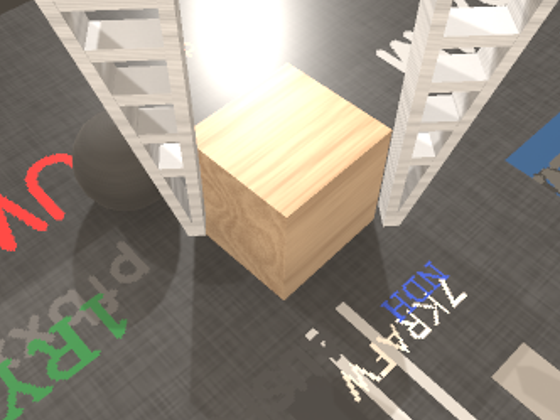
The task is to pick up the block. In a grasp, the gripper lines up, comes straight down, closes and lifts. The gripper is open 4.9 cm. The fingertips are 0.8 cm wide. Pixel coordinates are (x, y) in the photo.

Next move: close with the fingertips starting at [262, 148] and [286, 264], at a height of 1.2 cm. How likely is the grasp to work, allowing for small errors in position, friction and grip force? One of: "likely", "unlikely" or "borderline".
unlikely
